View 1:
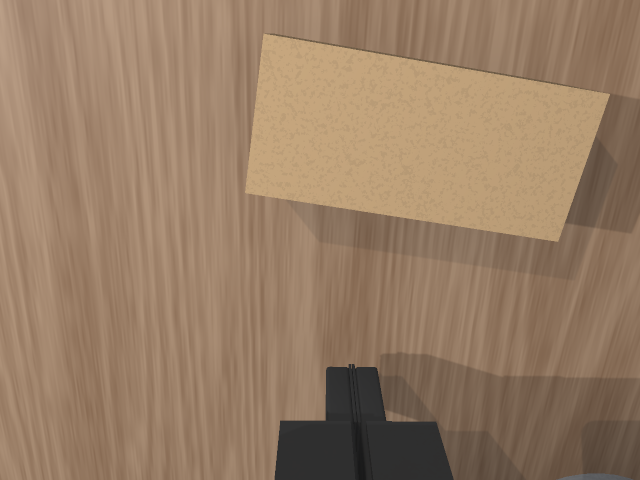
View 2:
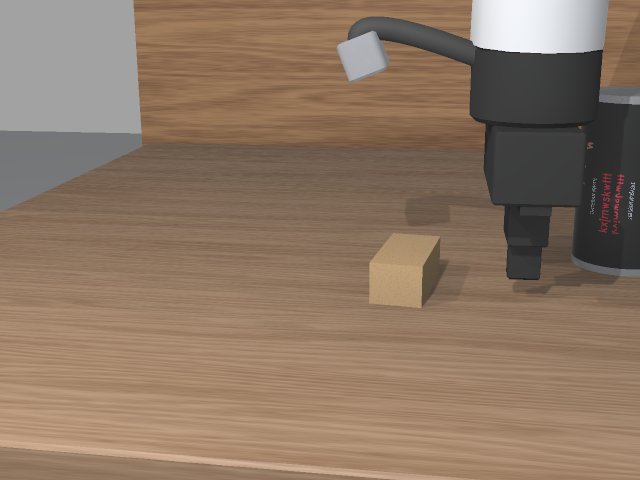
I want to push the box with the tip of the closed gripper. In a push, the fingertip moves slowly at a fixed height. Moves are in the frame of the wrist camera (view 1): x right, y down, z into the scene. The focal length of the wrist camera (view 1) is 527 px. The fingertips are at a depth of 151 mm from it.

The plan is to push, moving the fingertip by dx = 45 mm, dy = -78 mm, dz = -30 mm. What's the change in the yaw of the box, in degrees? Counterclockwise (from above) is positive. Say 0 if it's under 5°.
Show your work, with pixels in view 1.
The push goes from [350, 393] to [554, 89].
In view 1, it goes mostly up.
The center of mass is at [411, 134].
The push's line passes right of the center of mass.
Pushing up, right of the center of mass, turns it counterclockwise.
Answer: 48
